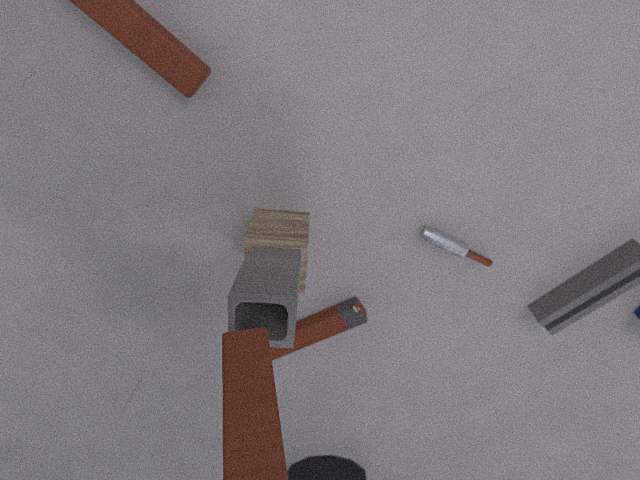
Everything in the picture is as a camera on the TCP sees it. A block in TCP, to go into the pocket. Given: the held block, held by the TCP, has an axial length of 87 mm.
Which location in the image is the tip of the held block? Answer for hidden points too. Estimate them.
(245, 339)
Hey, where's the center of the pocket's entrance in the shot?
(261, 322)
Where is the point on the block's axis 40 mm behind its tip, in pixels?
(254, 461)
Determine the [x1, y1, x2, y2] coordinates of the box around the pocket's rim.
[234, 302, 288, 342]
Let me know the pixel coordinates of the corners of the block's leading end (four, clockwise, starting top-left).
(224, 332), (264, 327), (265, 346), (227, 351)
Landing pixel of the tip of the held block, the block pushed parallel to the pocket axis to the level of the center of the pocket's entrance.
(251, 321)
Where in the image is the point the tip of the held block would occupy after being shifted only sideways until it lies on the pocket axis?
(256, 340)
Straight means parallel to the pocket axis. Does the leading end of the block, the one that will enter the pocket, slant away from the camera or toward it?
toward
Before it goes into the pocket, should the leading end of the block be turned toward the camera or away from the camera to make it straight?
away
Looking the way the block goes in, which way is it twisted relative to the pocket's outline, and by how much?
Counterclockwise, 3.7°
